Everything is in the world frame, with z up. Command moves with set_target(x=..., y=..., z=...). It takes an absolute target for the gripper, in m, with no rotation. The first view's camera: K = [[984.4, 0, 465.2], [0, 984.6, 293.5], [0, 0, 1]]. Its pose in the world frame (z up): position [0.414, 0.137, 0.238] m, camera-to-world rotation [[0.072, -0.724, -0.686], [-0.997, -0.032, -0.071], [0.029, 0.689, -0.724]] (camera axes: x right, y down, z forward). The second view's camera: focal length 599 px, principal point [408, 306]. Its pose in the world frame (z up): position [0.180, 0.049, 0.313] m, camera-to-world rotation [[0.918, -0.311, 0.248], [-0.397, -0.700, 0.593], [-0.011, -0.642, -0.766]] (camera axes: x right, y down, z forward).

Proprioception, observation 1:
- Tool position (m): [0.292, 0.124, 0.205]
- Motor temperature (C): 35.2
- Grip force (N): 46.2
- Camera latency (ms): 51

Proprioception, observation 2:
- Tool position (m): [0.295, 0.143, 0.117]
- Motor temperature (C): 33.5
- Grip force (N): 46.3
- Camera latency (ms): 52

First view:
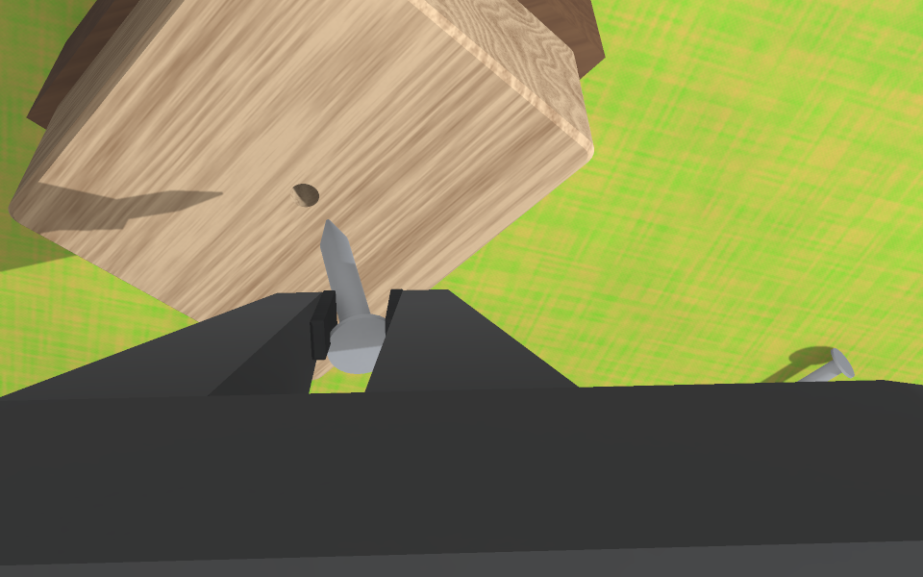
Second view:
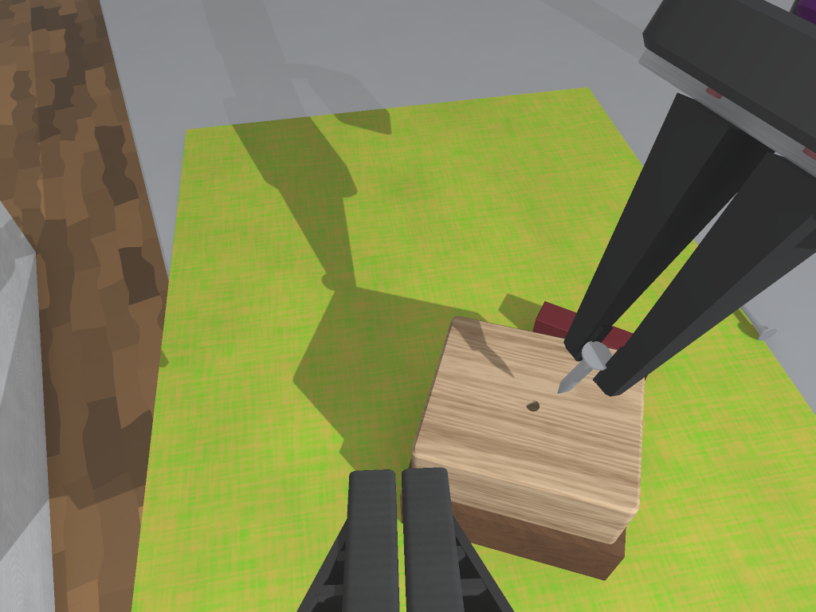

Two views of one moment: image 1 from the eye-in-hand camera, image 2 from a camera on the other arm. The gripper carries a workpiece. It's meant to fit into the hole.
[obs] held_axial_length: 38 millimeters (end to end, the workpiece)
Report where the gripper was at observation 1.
[0.292, 0.124, 0.205]
